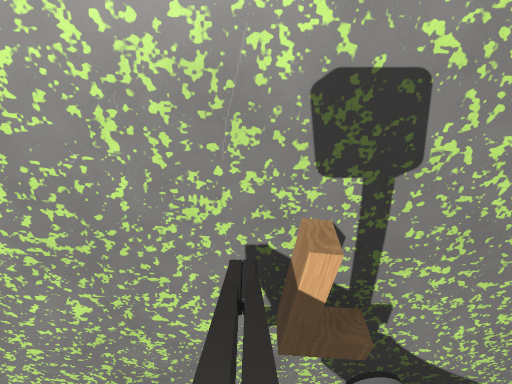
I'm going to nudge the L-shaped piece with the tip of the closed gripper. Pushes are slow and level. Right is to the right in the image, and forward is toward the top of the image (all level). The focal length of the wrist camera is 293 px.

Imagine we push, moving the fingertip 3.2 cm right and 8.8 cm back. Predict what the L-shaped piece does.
It slides, and turns counterclockwise by about 15° (seen from above).
